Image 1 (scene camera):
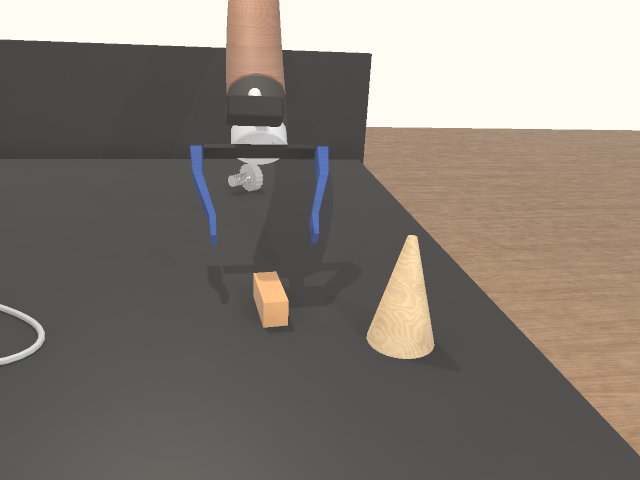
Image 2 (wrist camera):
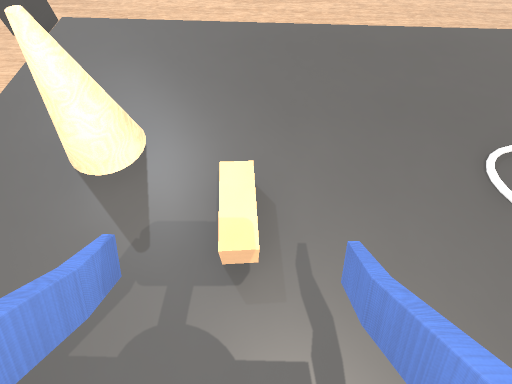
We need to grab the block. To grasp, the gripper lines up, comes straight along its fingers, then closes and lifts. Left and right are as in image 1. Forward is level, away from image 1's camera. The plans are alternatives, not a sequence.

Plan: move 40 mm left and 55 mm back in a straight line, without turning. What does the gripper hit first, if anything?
Nothing

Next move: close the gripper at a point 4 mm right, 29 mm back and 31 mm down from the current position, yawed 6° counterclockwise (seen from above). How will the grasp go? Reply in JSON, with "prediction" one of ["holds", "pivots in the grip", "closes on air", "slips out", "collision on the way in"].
{"prediction": "holds"}

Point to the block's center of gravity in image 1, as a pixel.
(270, 298)
